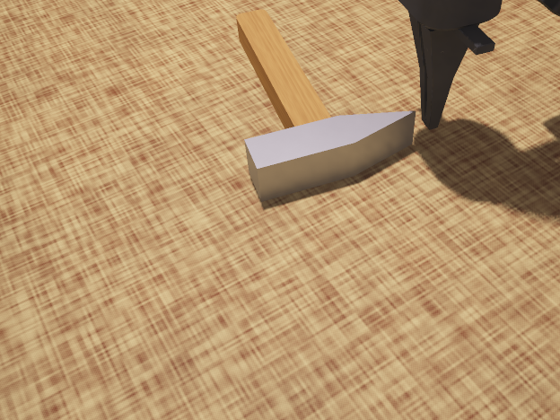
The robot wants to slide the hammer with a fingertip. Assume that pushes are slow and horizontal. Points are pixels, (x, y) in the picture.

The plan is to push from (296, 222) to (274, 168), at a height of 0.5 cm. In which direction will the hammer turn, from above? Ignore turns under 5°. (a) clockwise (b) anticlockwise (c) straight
a
